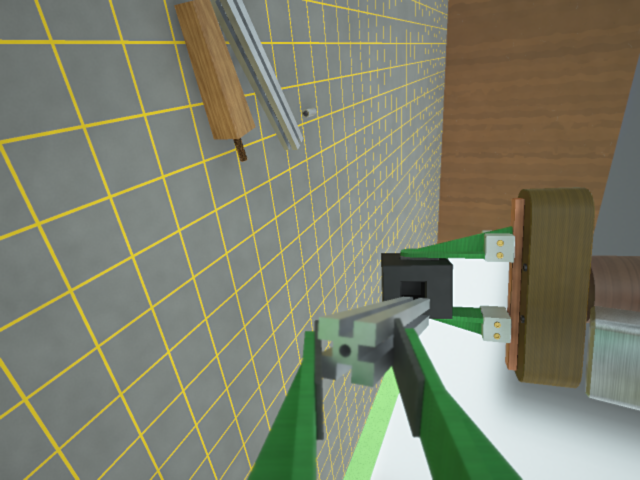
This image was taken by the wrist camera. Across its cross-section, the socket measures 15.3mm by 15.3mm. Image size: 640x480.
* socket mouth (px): (413, 293)
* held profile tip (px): (416, 310)
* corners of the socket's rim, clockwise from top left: (401, 282), (425, 282), (425, 304), (401, 304)
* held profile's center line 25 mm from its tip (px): (409, 314)
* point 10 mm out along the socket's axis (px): (415, 298)
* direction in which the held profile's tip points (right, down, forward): [0.38, 0.10, 0.92]
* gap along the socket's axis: 31.9 mm
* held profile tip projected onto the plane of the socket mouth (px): (410, 293)
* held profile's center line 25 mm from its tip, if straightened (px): (421, 328)
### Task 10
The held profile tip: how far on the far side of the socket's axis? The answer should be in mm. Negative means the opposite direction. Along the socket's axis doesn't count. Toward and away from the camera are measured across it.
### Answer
-0.7
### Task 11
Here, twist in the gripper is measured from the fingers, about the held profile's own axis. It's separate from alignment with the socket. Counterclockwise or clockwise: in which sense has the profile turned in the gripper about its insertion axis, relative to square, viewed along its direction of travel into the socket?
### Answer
Clockwise
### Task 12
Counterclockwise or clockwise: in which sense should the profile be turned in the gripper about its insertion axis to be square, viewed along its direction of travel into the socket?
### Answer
Counterclockwise
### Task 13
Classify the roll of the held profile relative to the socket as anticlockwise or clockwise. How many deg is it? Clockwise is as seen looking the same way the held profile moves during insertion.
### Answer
2° clockwise
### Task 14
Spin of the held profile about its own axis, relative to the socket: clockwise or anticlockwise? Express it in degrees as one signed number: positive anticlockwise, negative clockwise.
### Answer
-2
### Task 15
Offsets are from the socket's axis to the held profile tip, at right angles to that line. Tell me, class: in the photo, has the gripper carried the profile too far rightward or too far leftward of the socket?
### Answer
It has carried it too far leftward.
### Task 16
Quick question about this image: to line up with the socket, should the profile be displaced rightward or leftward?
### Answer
It should be displaced rightward.
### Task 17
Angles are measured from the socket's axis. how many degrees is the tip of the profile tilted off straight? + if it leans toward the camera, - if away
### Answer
-20°
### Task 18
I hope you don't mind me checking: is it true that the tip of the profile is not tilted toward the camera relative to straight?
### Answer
Yes
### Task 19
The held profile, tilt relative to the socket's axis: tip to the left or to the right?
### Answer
right
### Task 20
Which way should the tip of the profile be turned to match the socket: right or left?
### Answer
Left
